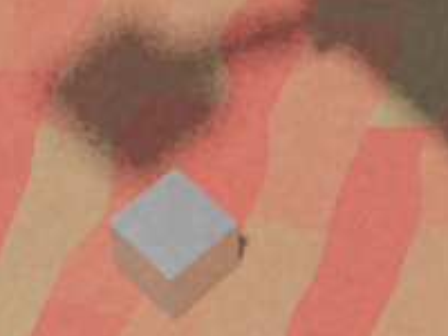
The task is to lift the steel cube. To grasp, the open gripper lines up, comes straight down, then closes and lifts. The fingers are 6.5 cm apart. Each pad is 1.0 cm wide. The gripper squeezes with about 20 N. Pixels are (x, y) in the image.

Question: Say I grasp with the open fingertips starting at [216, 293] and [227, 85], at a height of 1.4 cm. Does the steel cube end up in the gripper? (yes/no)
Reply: no
